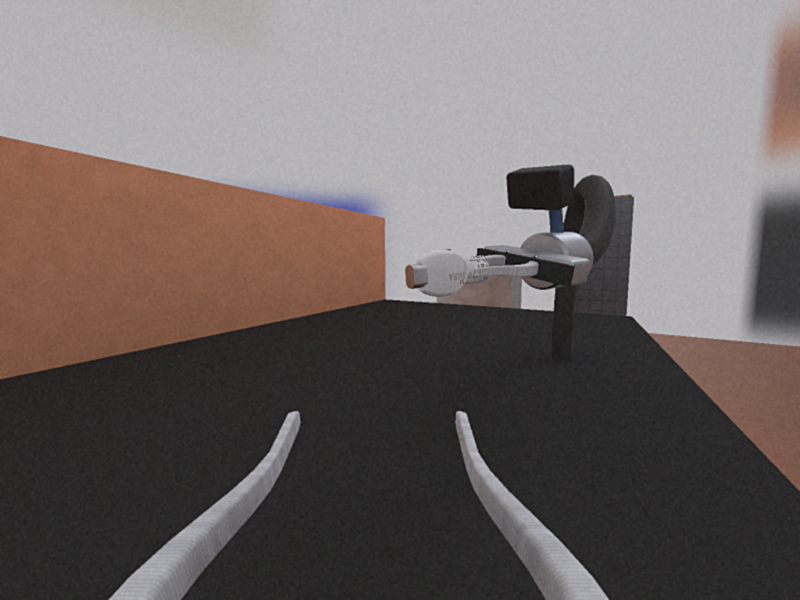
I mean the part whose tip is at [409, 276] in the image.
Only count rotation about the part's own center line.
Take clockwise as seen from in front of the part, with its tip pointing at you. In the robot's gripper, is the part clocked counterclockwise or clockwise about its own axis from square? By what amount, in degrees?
Counterclockwise, 11.3°
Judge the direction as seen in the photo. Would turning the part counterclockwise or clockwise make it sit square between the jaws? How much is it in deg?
Clockwise, 11.3°
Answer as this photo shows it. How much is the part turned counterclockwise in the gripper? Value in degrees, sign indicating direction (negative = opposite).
11.3
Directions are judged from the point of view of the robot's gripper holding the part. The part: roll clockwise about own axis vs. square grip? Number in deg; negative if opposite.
11.3
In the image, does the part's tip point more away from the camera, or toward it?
Toward
